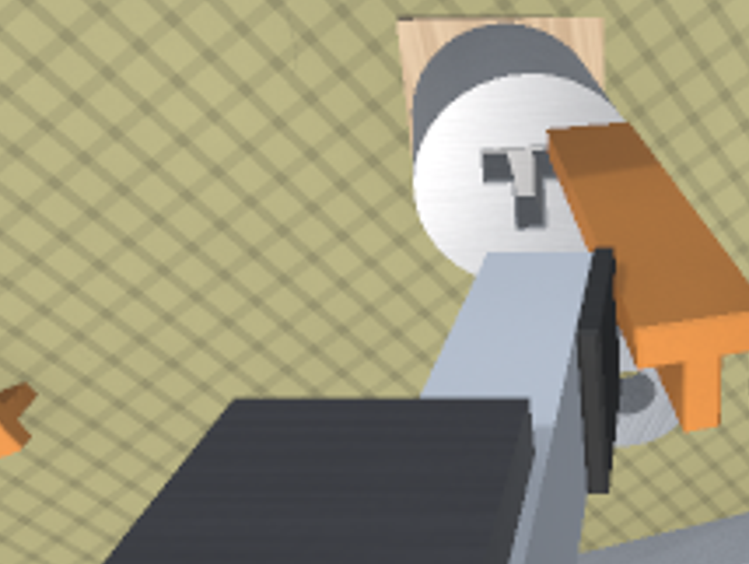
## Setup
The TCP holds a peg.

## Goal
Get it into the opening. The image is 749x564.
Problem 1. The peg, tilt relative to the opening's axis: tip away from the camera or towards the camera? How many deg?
away, 1°
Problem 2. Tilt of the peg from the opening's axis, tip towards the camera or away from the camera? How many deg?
away, 1°
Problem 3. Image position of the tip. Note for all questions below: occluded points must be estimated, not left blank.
[590, 163]
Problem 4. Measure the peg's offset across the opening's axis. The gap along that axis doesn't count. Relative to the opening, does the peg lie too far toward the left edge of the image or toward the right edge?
It lies too far toward the right edge.
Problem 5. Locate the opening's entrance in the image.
[529, 189]
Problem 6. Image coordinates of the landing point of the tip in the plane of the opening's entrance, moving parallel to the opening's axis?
[588, 161]
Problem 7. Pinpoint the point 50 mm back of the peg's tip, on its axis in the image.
[658, 291]
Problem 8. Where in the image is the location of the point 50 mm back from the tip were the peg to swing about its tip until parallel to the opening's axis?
[660, 296]
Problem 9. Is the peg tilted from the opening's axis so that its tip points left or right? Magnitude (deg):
0°
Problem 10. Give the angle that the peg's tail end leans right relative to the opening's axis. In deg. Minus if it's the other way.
0
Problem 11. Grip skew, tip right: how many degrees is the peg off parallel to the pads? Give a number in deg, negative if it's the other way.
-16
